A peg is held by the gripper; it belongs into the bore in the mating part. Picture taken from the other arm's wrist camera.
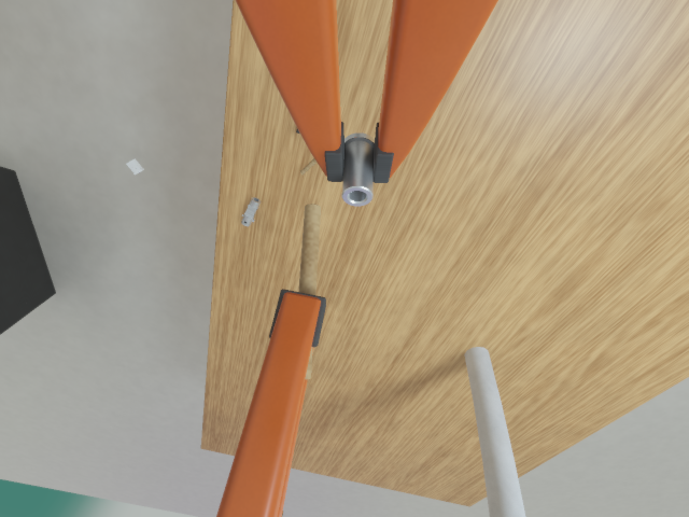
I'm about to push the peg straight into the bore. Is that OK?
No. Swing the peg's tail end 13 degrees towards the camera, pivoting on its tip. Shift the peg 16.4 mm right and 5.3 mm towards the camera. Then slide it straight in.
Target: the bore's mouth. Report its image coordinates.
(357, 197)
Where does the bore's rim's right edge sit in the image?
(366, 198)
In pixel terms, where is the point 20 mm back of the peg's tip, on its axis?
(309, 257)
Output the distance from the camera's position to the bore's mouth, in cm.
11.2 cm
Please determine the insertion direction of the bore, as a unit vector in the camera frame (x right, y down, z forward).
[0.05, -0.89, 0.45]
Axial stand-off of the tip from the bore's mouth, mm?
2.1 mm
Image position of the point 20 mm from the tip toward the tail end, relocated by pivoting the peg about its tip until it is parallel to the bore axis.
(307, 253)
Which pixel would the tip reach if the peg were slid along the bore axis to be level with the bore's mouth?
(313, 202)
